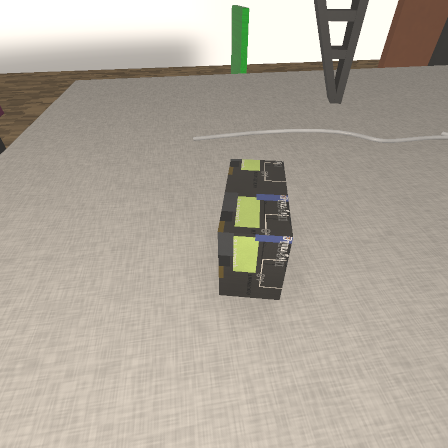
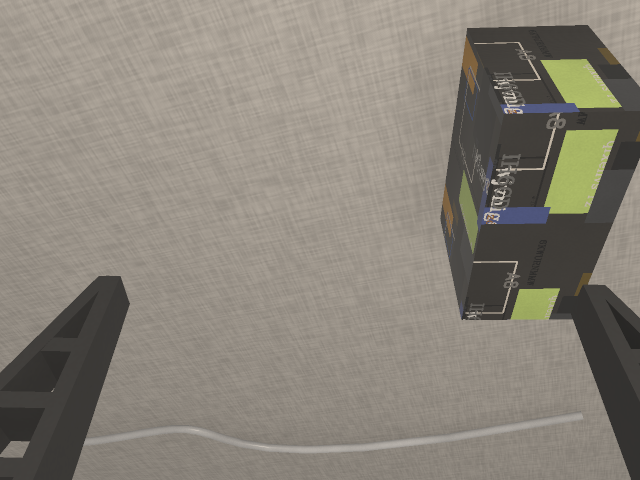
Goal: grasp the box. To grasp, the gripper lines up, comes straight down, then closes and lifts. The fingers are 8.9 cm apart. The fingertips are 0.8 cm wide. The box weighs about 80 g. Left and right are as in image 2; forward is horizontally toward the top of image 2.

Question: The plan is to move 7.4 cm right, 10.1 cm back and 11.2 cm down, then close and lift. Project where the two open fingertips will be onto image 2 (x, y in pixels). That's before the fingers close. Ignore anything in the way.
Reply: [402, 262] and [595, 265]

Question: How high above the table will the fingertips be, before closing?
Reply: 3.9 cm

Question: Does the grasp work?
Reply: Yes.
